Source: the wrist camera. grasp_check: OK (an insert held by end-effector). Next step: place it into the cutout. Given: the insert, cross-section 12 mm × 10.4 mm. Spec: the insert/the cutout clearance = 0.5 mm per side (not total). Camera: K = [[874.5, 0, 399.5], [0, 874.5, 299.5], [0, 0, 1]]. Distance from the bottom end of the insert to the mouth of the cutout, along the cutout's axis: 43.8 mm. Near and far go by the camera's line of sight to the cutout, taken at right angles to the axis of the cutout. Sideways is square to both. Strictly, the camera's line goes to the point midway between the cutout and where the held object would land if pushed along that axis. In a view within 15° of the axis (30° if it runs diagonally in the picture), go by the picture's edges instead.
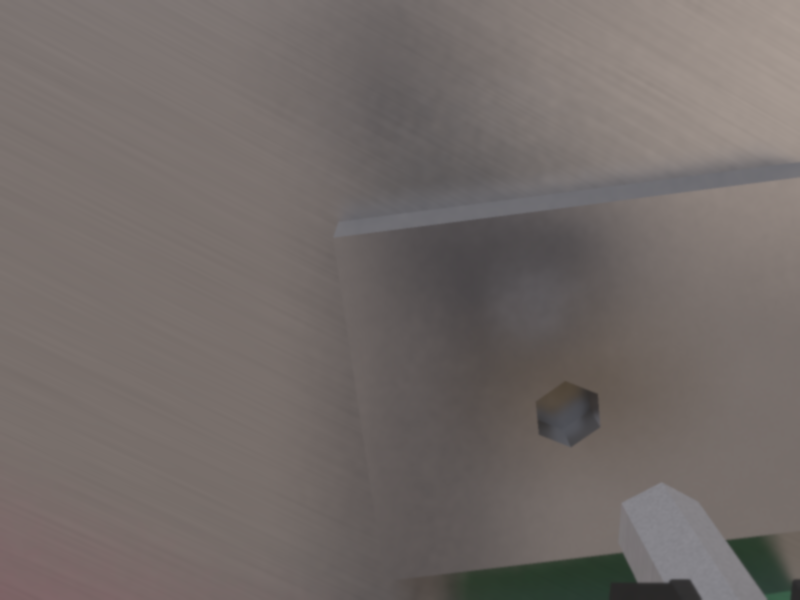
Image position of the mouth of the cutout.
[568, 414]
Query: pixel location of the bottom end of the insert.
[657, 522]
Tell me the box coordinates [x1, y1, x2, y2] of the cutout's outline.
[536, 382, 600, 445]
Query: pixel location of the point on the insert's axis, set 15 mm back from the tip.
[697, 588]
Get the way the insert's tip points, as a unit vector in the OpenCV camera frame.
[-0.03, -0.29, 0.96]
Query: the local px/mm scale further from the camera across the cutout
5.0
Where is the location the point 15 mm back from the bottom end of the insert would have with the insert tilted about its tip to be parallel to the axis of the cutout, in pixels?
[695, 585]
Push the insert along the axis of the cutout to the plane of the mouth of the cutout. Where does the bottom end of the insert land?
[587, 403]
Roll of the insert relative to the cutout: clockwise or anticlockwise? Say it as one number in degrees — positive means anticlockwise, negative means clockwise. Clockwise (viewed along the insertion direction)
-7
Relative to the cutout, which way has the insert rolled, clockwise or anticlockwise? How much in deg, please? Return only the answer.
clockwise, 7°
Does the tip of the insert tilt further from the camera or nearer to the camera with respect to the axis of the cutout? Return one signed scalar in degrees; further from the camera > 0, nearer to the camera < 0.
-2
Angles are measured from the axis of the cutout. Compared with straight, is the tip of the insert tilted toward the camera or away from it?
The tip is tilted 2° toward the camera.
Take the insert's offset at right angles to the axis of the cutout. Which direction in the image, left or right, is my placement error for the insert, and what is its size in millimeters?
Right, 4 mm
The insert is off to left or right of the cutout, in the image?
Right
